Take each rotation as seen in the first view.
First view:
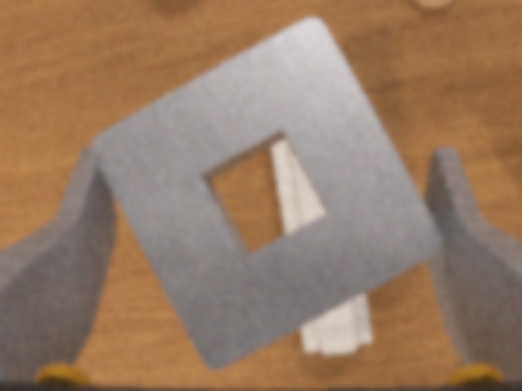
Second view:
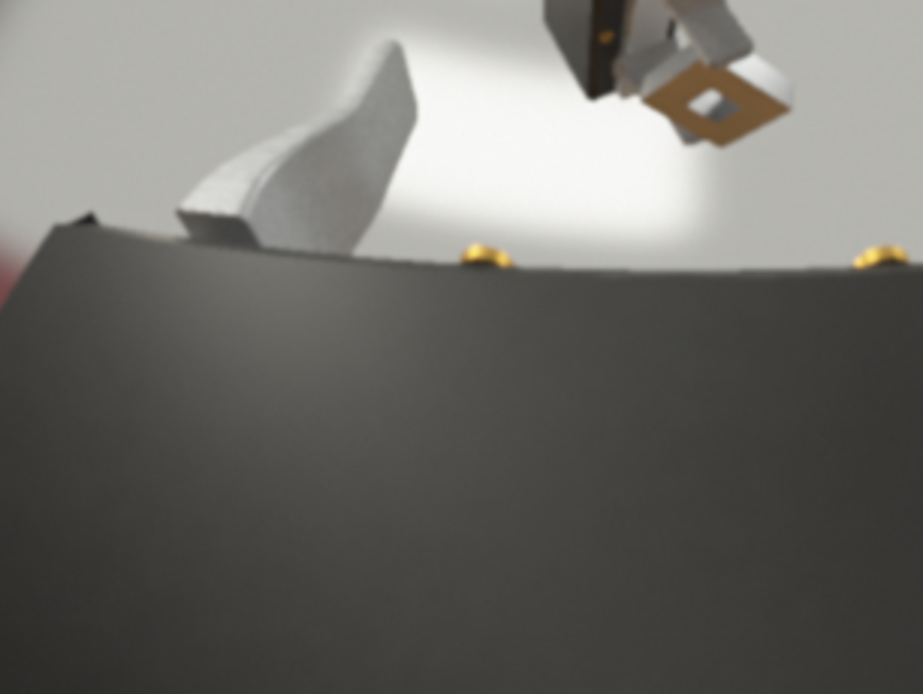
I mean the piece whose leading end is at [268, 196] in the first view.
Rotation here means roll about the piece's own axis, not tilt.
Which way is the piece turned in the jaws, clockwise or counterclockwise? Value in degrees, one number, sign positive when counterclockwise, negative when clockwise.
28
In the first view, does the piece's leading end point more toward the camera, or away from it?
Away
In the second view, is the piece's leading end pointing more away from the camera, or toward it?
Toward
